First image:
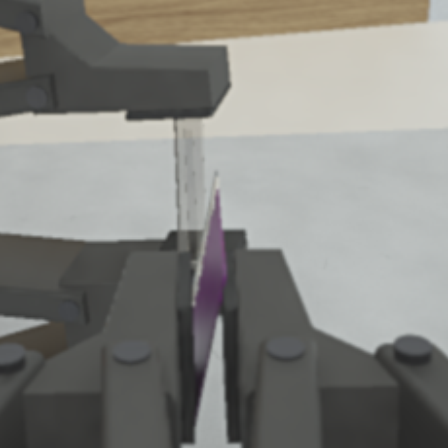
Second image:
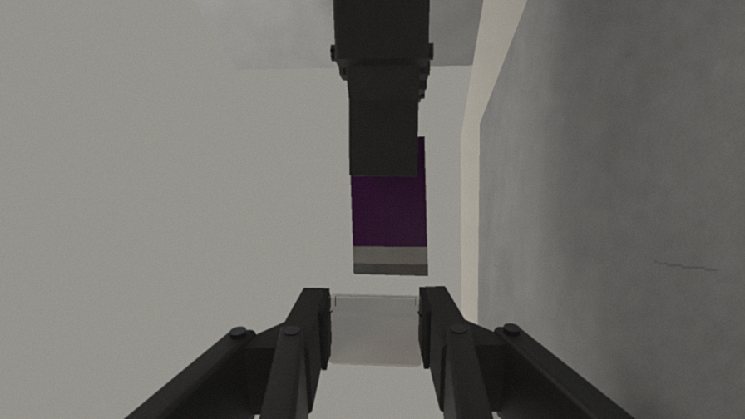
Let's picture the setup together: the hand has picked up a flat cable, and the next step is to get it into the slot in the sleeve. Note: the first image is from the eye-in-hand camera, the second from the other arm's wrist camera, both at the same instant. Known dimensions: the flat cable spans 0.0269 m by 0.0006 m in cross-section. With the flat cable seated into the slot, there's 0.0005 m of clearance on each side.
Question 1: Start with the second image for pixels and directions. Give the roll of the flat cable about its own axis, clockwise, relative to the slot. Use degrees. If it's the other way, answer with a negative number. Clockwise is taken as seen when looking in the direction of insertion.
+12

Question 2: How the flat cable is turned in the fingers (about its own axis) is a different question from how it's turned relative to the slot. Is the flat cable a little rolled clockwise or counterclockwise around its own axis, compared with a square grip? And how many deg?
12 deg clockwise

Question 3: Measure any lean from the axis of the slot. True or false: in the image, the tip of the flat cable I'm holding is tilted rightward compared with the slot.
True

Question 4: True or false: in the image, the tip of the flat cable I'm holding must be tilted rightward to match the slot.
False

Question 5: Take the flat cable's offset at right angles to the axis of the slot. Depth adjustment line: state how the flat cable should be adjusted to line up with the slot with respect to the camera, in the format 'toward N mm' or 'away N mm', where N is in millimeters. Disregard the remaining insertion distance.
toward 2.1 mm

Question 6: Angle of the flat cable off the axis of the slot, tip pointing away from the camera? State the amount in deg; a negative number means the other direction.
0
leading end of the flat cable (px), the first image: [203, 235]
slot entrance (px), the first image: [190, 197]
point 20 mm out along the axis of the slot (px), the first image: [190, 239]
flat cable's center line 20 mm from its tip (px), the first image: [205, 279]
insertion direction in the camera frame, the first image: [0.02, -0.24, 0.97]
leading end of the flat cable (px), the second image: [390, 274]
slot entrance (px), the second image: [375, 296]
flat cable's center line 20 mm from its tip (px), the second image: [388, 218]
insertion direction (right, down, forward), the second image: [0.00, 1.00, 0.05]
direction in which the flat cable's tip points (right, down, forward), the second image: [0.03, 1.00, 0.05]
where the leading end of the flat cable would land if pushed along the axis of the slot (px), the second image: [389, 294]
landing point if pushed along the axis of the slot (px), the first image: [203, 220]
